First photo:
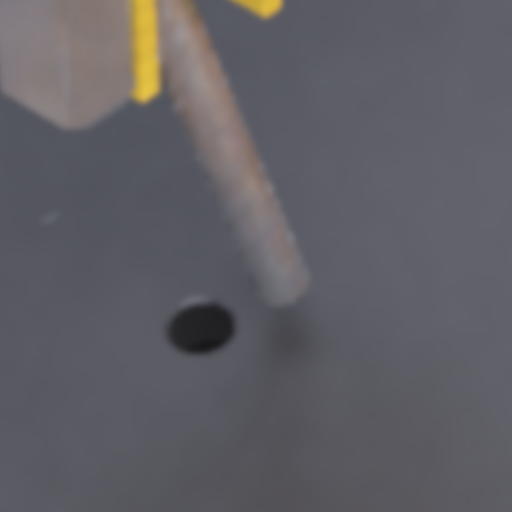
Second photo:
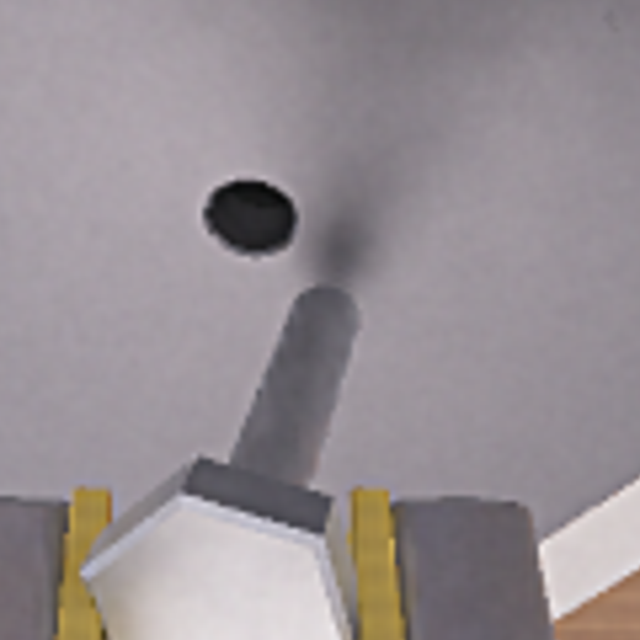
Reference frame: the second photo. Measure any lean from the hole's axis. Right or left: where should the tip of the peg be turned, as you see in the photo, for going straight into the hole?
left
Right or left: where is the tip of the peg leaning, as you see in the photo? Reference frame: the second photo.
right
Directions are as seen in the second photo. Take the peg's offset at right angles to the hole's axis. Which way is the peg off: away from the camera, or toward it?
away
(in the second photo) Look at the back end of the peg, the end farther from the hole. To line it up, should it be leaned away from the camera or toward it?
Away
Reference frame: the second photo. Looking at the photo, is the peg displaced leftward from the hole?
No
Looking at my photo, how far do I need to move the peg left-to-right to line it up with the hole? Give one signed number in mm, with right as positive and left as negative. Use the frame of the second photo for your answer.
-6 mm
